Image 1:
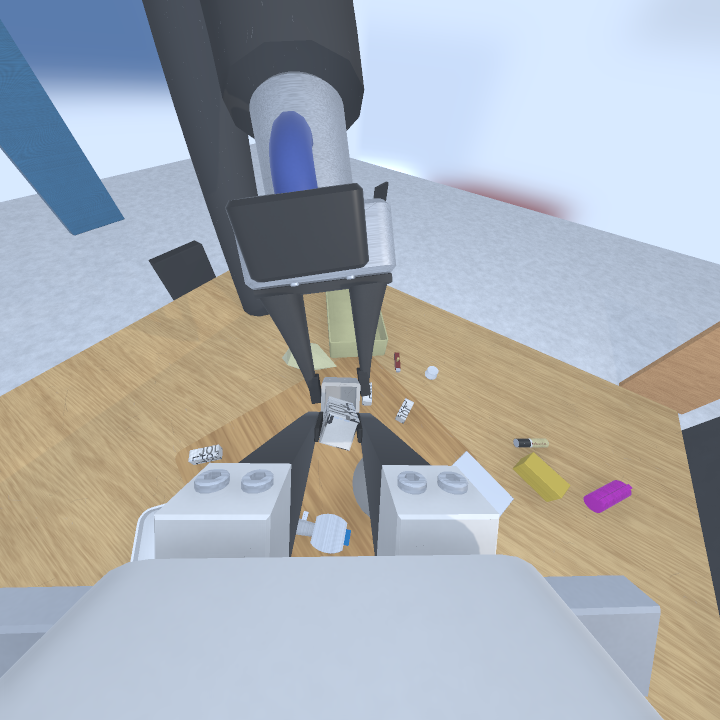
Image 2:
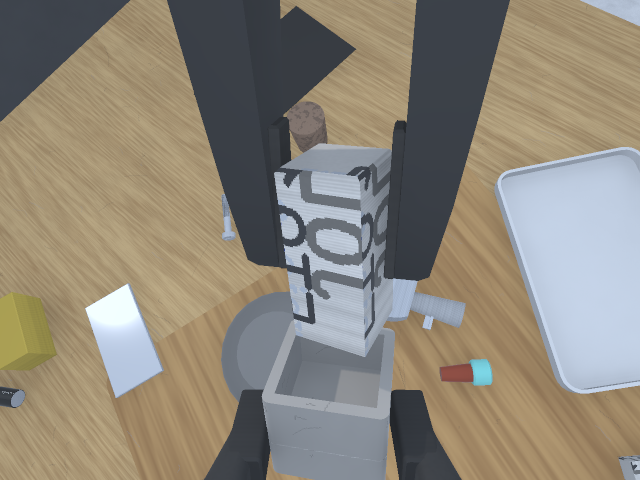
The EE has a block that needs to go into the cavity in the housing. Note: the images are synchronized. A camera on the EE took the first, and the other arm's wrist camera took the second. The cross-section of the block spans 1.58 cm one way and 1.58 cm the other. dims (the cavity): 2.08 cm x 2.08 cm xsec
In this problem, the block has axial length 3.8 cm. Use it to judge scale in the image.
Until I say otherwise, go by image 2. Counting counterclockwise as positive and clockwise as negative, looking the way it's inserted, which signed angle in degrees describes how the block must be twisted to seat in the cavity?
16°

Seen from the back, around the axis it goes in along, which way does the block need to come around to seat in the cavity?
Counterclockwise

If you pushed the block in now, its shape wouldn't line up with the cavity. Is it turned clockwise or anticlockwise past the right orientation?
It's turned clockwise past it.

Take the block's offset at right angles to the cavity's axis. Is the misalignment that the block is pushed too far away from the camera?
Yes

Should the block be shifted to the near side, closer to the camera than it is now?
Yes

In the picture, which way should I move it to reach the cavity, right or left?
left

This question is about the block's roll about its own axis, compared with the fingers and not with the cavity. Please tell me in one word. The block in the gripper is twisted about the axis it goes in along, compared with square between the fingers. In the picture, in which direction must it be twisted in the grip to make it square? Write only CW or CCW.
CCW

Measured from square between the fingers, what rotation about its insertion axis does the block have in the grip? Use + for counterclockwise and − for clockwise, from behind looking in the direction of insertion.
-16°

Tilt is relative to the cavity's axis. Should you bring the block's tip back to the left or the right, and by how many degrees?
The left, 2°
